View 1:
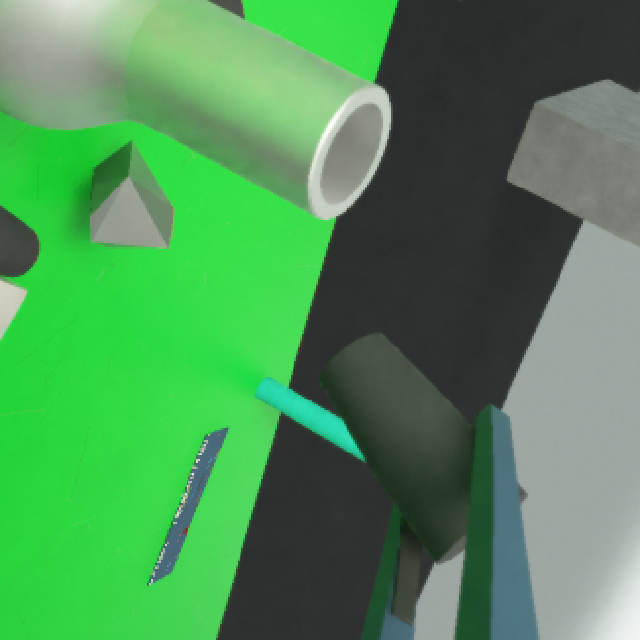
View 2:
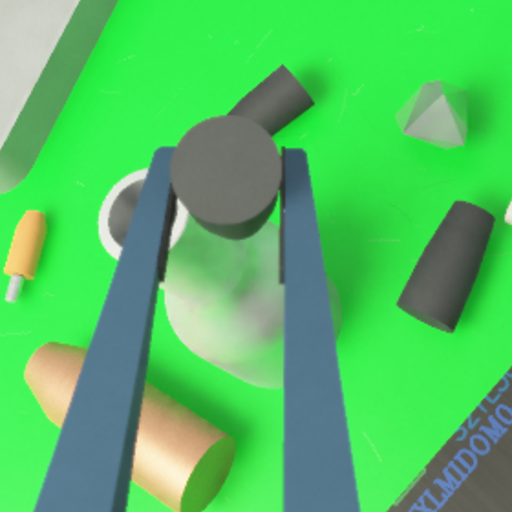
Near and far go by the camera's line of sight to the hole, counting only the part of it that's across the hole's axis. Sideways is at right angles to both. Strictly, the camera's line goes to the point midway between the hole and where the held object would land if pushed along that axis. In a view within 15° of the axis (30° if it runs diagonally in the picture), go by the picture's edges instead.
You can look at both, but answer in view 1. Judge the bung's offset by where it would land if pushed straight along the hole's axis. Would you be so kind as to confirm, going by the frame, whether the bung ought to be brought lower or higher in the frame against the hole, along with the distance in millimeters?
Higher, 32.3 mm
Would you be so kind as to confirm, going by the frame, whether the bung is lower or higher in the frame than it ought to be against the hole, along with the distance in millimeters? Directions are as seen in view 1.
Lower, 32.3 mm
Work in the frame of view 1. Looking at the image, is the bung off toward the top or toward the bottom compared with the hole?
It's off toward the bottom of the image.
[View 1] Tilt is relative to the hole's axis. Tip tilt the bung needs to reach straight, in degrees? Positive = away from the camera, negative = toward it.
-3.9°
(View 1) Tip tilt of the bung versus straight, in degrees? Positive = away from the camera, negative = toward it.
+3.9°
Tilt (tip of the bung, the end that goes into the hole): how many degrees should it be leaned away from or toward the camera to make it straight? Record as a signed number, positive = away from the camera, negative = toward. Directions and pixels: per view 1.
-3.9°
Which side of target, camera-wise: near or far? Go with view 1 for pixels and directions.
Far.
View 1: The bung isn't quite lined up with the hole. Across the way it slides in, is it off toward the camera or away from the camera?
away
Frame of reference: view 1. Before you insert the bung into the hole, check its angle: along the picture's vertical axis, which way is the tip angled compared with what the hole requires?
Up
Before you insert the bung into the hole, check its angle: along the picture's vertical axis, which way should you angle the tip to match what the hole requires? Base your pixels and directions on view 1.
Down
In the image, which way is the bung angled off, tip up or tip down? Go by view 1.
Tip up
